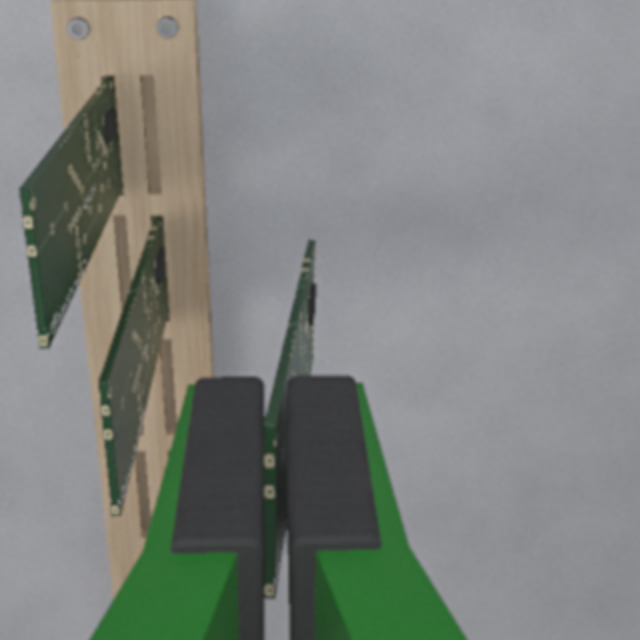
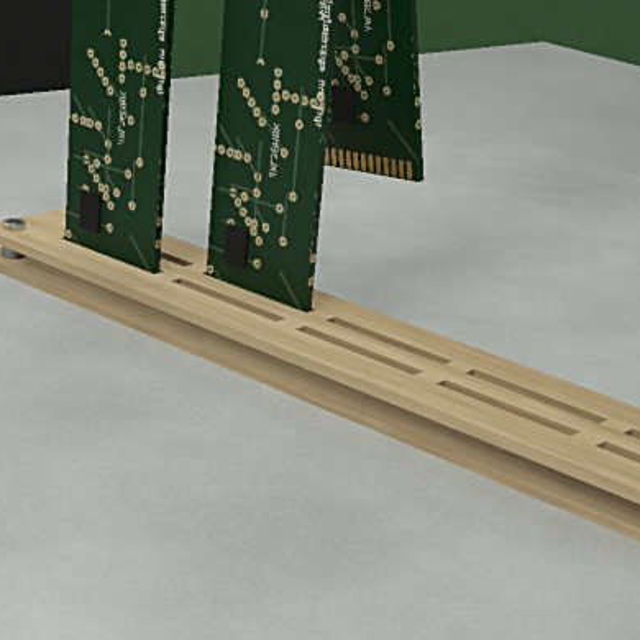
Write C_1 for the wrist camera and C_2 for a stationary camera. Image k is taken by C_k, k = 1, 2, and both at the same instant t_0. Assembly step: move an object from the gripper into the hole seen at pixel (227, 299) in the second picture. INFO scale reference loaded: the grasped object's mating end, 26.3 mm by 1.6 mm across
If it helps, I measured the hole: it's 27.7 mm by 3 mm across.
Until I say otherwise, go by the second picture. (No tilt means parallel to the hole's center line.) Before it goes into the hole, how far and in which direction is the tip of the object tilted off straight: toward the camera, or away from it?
1.7° away from the camera

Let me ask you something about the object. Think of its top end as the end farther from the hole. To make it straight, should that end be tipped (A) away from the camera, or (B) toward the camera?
A

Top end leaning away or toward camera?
toward

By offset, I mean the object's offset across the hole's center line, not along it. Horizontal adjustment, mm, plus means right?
-26 mm

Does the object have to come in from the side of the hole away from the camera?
Yes

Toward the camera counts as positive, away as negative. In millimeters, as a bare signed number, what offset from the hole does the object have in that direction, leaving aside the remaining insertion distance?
-34

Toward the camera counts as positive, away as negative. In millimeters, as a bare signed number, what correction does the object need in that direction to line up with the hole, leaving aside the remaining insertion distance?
34

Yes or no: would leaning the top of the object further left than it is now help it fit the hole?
no
